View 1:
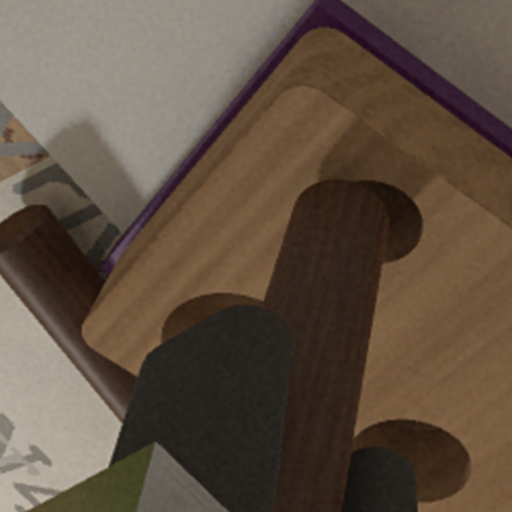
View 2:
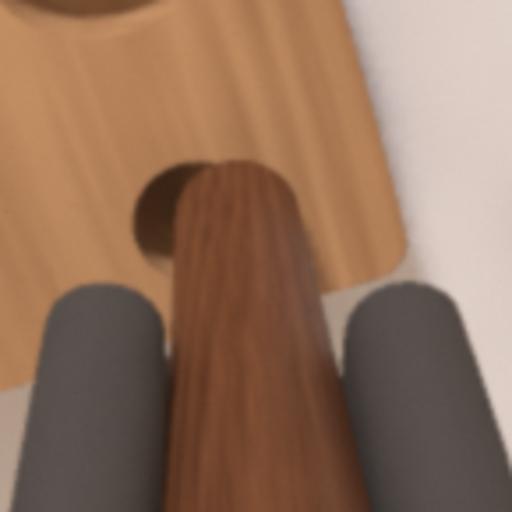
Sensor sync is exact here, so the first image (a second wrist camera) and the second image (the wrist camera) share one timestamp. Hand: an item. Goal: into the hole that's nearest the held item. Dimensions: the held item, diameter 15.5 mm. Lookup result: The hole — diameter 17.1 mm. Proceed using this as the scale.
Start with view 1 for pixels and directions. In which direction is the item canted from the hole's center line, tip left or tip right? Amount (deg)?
0 degrees
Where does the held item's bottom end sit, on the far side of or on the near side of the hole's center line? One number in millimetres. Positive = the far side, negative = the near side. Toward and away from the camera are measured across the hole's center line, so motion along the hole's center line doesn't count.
-2.1
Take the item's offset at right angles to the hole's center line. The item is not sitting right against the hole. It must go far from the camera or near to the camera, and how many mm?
Far from the camera, by 2.1 mm.
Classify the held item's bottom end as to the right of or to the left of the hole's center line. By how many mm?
Left, 4.9 mm
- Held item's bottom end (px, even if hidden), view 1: [341, 215]
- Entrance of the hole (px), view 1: [371, 223]
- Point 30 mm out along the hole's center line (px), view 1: [344, 358]
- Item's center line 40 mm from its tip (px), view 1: [294, 410]
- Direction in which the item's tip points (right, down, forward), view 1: [0.14, -0.50, 0.86]
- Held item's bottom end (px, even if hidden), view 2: [237, 215]
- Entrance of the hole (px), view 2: [198, 224]
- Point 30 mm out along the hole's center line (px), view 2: [198, 332]
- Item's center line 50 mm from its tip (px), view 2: [258, 433]
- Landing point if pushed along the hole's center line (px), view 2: [237, 209]
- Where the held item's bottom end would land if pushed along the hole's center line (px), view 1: [343, 206]
